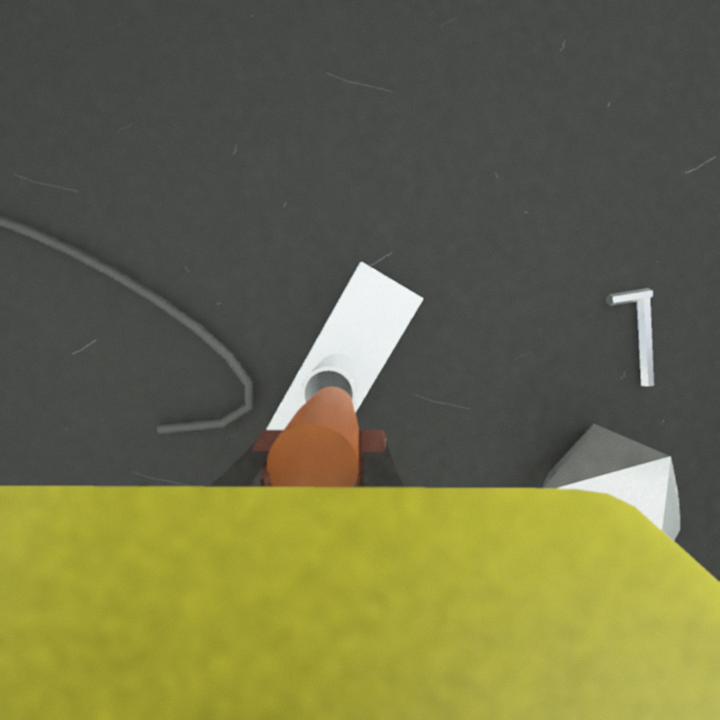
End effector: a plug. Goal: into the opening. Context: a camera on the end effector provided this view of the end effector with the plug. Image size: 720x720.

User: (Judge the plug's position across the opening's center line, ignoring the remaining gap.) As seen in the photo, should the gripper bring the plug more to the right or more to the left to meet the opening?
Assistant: It should bring it more to the left.
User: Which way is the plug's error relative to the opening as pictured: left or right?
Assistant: Right
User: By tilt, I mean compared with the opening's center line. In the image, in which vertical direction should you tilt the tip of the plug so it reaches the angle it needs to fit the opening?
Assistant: Down
